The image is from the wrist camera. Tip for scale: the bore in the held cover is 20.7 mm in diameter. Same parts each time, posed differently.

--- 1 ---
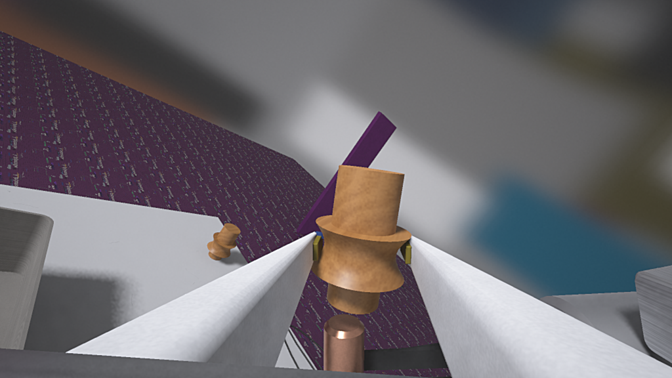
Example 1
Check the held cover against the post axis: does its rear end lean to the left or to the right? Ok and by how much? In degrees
Right, 7°
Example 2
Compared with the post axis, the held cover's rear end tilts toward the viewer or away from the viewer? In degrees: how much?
0°
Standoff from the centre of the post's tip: 1.1 cm

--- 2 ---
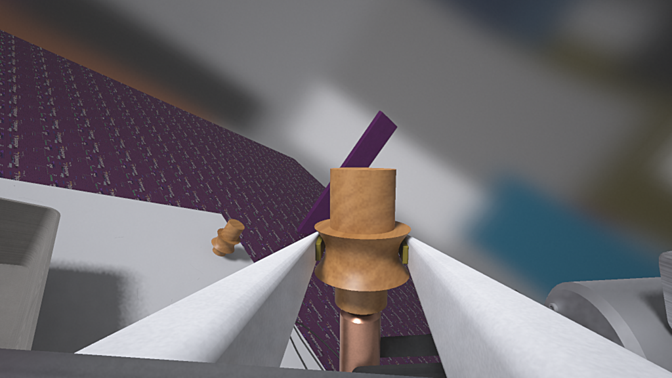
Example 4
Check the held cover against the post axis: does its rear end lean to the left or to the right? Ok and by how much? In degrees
0°
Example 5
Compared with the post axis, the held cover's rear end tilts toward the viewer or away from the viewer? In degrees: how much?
0°
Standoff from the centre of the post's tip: 0.3 cm

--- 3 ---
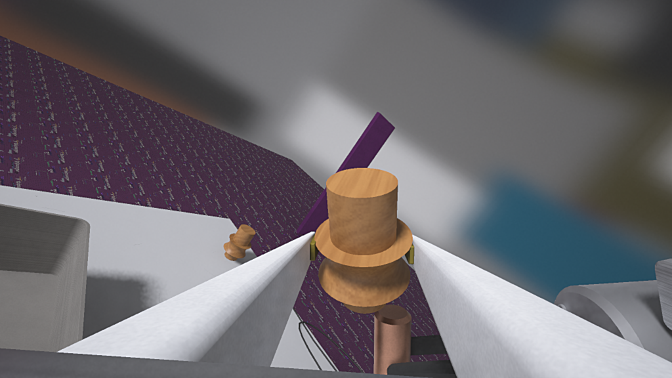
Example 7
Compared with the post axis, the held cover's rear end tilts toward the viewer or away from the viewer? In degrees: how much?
Toward, 20°
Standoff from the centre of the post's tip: 1.3 cm

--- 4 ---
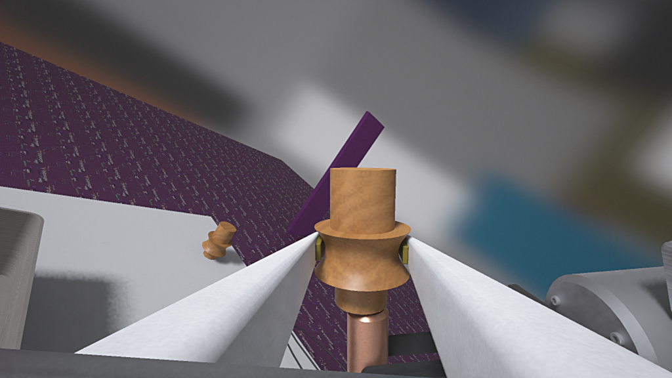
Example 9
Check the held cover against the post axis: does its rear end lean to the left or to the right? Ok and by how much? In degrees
Right, 1°
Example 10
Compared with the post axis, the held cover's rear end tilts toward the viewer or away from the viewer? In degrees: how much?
0°
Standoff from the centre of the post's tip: 0.2 cm

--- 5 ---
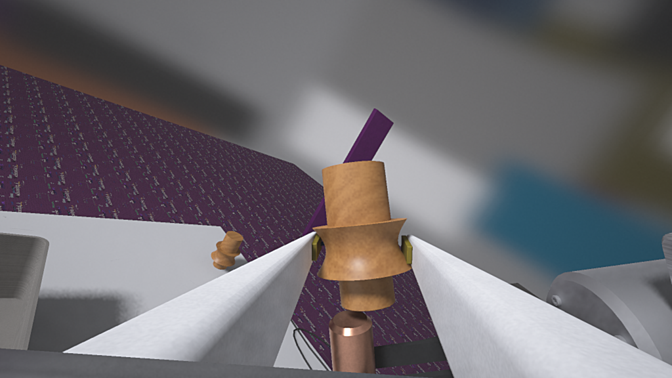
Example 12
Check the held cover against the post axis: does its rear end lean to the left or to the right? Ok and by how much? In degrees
Left, 2°
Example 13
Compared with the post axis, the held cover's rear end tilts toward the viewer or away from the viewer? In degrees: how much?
Away, 10°
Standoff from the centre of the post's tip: 0.5 cm

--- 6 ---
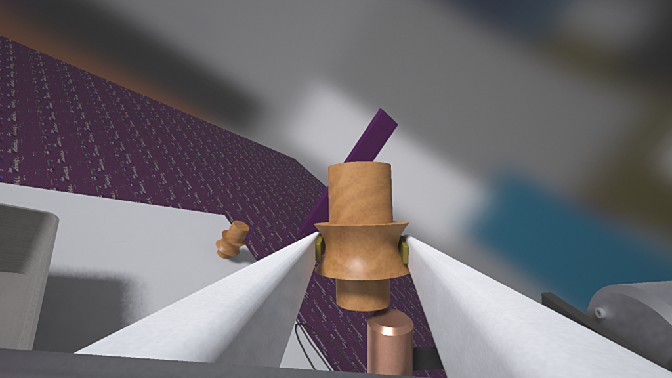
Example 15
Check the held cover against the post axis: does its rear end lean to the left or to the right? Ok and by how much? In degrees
Left, 2°
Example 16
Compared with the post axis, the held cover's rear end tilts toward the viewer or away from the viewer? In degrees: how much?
Away, 10°
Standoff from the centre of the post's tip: 0.2 cm

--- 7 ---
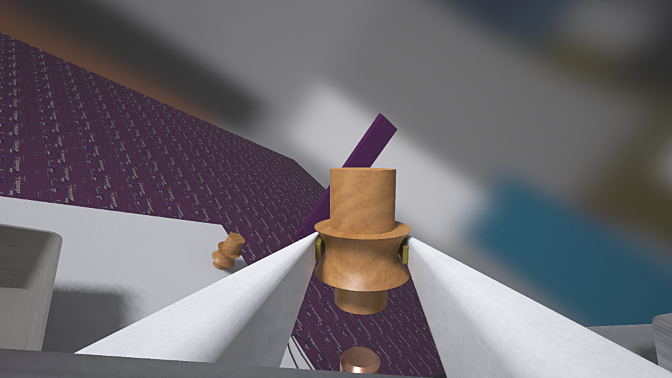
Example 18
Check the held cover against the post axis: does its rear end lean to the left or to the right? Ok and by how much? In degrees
0°
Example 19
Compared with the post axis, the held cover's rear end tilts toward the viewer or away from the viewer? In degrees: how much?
0°
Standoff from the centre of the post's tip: 2.7 cm

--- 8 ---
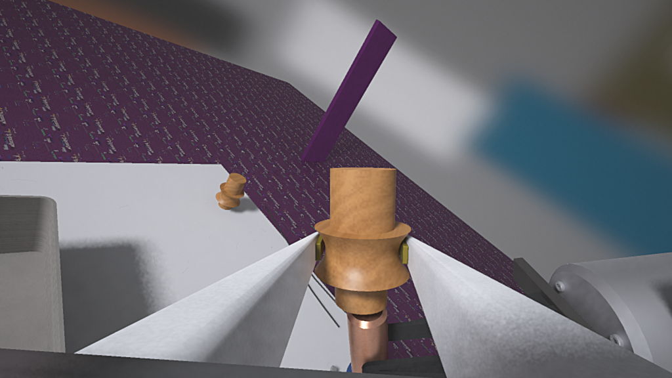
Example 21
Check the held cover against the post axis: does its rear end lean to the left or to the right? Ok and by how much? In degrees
Right, 4°
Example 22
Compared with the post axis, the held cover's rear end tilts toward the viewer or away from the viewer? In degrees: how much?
Away, 15°
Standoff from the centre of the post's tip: 0.5 cm
